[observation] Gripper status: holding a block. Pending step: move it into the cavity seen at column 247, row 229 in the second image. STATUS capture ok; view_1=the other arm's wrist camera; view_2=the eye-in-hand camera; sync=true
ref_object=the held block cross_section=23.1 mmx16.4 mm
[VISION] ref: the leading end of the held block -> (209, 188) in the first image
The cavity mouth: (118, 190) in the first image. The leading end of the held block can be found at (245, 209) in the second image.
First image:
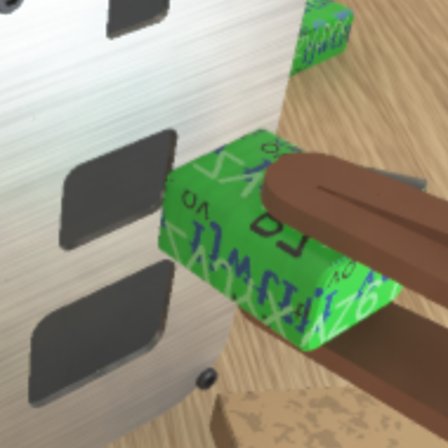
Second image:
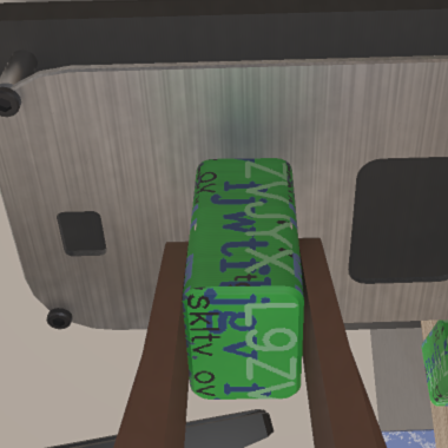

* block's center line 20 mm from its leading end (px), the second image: (244, 291)
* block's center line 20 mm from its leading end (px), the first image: (305, 248)
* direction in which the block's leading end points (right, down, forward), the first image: [-0.59, -0.54, 0.60]
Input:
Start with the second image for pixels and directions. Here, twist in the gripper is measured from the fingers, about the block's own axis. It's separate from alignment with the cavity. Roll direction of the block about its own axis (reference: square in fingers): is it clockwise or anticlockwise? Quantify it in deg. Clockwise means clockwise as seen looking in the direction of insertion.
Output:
0.0°
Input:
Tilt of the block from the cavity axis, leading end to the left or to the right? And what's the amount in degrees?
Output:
1.5° right
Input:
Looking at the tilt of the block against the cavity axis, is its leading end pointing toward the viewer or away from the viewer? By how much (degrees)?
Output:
2.5° away
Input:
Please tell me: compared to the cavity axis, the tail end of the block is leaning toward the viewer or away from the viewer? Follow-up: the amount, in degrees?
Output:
2.5° toward
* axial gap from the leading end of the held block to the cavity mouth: 8.2 mm
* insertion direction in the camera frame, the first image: [-0.56, -0.57, 0.60]
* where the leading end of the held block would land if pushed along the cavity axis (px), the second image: (244, 180)
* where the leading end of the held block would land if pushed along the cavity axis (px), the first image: (175, 163)
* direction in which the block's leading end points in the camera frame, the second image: [0.00, -0.53, 0.85]
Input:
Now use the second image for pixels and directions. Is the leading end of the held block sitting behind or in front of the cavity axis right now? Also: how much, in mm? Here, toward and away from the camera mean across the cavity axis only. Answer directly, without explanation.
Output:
12.4 mm in front
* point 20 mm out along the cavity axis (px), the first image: (202, 255)
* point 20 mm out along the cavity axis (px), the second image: (250, 308)
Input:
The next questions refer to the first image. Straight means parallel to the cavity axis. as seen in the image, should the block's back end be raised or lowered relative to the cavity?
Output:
it should be lowered.
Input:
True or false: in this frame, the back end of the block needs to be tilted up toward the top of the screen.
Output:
False
